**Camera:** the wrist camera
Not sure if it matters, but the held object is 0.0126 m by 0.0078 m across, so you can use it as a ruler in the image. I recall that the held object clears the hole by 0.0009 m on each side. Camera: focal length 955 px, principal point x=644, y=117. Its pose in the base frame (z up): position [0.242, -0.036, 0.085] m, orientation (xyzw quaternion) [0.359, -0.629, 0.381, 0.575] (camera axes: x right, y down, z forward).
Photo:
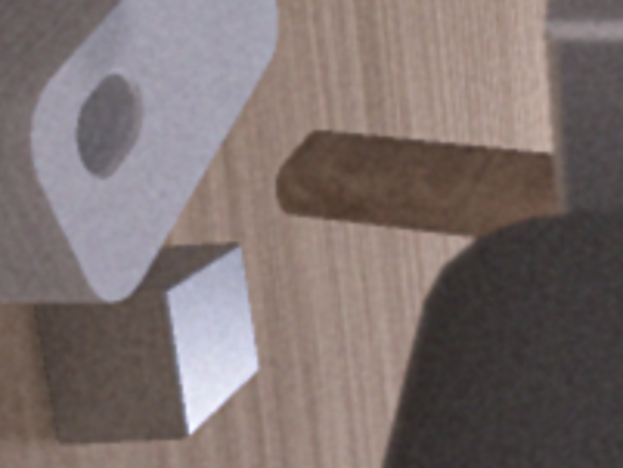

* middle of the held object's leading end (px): x=302, y=171
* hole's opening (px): x=112, y=122
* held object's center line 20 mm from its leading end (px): x=448, y=187
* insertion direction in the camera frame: [-1.00, 0.00, 0.00]
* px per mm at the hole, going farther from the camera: 4.5
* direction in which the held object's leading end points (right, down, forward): [-0.97, -0.09, 0.23]
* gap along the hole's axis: 22.9 mm
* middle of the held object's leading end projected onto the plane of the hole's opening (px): x=121, y=171
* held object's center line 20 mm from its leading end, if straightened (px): x=461, y=171
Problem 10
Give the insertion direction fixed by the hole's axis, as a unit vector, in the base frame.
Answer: [0.08, 0.01, -1.00]
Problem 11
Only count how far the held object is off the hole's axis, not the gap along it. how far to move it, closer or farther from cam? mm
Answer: closer, 2.3 mm
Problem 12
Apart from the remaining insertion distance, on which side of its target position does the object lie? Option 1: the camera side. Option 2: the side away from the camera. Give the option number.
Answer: 2
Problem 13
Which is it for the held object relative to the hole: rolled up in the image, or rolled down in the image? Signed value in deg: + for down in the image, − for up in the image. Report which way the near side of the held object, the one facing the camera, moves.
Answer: 0
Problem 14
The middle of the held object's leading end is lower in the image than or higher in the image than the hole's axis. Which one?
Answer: lower
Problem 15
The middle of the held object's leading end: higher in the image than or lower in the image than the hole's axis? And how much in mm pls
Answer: 6.1 mm lower
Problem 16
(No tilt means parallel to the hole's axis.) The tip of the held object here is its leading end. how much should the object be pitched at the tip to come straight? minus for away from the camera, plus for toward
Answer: +13°
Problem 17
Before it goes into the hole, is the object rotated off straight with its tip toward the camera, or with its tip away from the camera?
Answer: It's rotated with its tip away from the camera.
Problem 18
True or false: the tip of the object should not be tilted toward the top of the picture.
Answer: True
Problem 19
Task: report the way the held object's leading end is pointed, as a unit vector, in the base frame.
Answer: [0.05, -0.23, -0.97]
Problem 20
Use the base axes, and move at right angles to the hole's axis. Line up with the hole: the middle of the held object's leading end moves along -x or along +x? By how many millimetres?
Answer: 6.4 mm +x
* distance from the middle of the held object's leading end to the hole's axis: 6.5 mm
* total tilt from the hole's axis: 14°
